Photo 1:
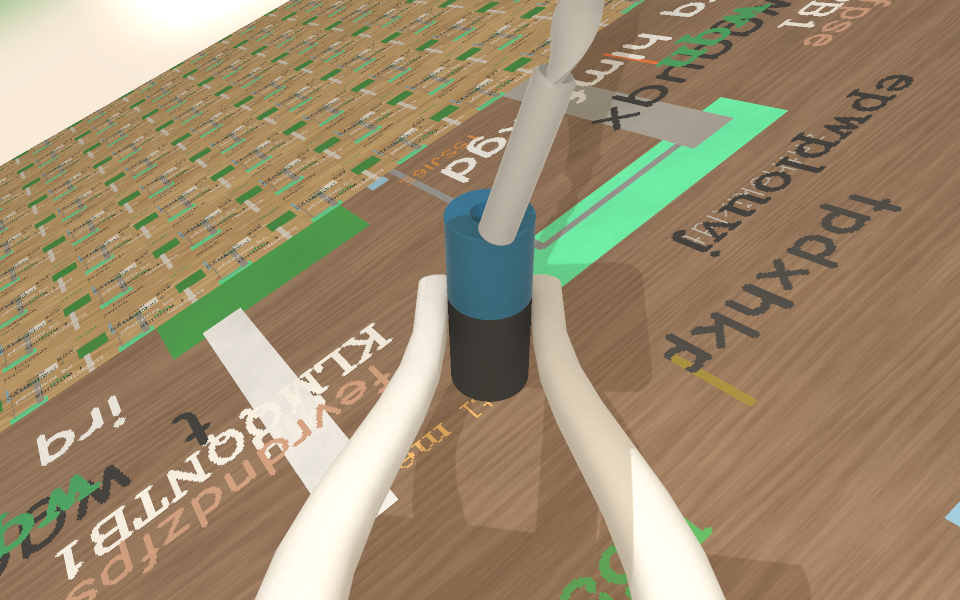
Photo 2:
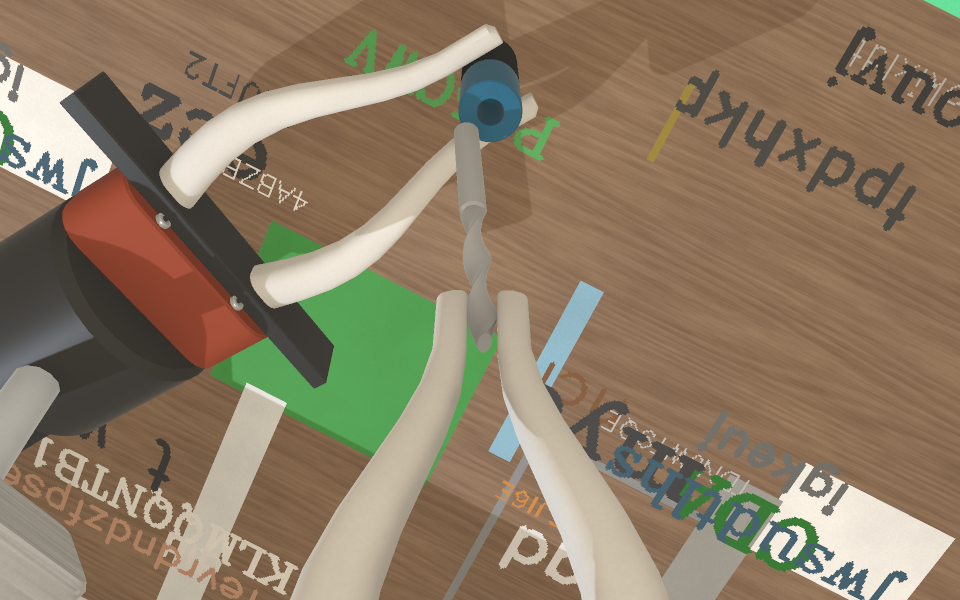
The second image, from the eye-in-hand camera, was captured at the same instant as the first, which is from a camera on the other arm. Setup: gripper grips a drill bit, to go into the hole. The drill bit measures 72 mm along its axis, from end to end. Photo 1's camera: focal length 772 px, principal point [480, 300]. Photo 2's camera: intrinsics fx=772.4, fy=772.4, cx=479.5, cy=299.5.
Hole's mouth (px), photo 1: [489, 212]
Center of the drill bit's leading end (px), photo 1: [495, 235]
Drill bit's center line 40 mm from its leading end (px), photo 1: [574, 25]
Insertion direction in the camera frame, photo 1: [0.01, 0.75, 0.66]
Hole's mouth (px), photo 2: [490, 112]
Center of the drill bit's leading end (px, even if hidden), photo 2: [466, 131]
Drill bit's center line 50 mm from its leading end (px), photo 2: [477, 266]
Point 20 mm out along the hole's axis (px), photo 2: [490, 140]
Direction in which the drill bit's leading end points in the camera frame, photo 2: [-0.07, -0.75, 0.65]
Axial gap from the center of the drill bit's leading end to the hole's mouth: 0.9 mm
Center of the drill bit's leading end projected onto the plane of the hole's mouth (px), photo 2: [466, 129]
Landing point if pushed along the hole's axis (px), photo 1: [495, 239]
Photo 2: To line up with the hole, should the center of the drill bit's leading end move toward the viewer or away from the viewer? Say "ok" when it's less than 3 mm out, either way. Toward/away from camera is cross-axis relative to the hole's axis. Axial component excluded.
Toward
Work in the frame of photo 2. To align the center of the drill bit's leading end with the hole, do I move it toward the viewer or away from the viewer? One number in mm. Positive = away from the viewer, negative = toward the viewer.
-5.1
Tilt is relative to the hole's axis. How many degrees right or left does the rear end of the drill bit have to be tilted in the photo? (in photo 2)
4° left.
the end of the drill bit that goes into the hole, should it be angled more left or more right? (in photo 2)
right
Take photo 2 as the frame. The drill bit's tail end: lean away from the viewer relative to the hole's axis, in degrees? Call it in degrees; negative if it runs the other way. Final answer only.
16
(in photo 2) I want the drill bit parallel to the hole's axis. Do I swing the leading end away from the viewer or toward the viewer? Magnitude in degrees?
Away, 16°
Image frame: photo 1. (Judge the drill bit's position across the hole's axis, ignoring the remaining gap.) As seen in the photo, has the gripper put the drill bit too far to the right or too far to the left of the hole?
It has put it too far to the right.
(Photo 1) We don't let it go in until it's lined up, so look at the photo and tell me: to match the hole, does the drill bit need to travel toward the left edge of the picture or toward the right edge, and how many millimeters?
Toward the left edge, 1.1 mm
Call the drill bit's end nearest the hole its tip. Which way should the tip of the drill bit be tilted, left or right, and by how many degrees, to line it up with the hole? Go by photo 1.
Right, 16 degrees
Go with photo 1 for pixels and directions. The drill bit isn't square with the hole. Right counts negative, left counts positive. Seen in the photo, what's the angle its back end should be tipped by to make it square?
16°
